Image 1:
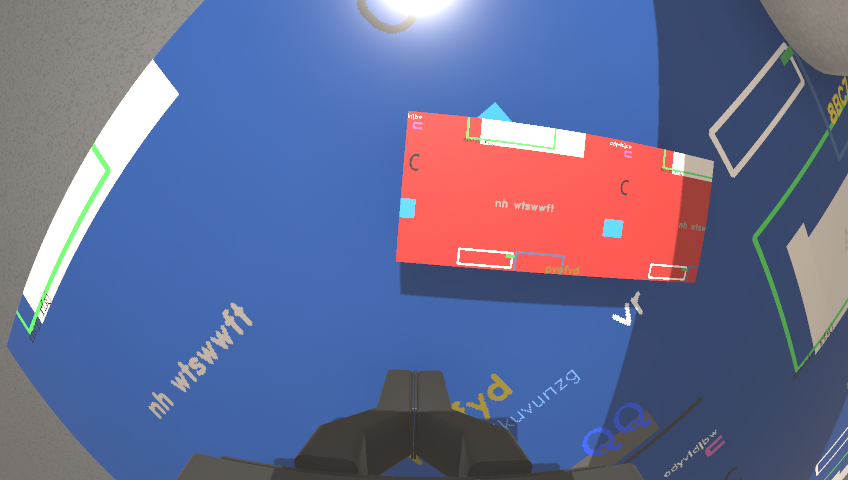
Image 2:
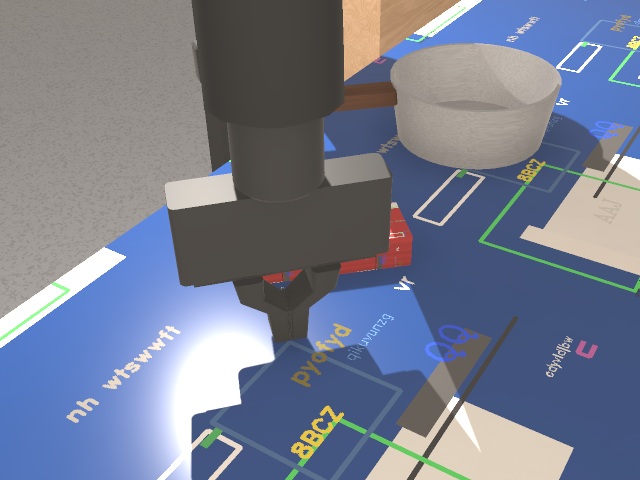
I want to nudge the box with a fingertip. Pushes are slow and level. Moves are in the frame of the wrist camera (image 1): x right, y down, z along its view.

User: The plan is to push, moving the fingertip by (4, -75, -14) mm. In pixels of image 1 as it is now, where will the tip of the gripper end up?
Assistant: (425, 201)

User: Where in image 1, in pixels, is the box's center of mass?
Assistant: (563, 201)

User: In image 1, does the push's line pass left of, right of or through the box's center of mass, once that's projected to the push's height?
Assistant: Left of it

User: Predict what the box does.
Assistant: It slides, and turns clockwise by about 20° (seen from above).
